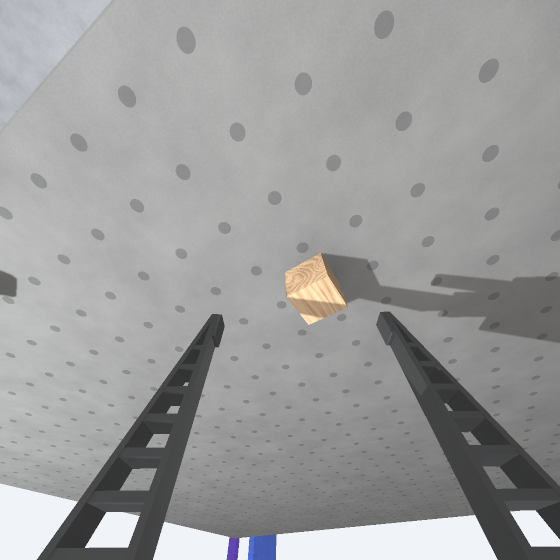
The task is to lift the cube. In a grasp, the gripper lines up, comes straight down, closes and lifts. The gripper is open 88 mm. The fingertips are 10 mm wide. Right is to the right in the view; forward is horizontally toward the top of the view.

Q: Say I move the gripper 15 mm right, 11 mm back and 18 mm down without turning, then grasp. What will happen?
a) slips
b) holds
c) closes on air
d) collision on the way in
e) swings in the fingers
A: c

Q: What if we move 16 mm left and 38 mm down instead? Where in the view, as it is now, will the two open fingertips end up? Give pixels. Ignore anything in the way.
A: (212, 282) and (335, 280)

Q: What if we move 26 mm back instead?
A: (229, 349) and (367, 347)

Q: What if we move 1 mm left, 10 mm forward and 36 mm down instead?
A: (230, 271) and (359, 269)

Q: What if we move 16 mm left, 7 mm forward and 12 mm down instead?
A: (199, 296) and (345, 294)

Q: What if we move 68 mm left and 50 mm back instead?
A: (137, 371) and (262, 369)

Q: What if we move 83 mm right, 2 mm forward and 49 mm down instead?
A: (347, 272) and (465, 270)
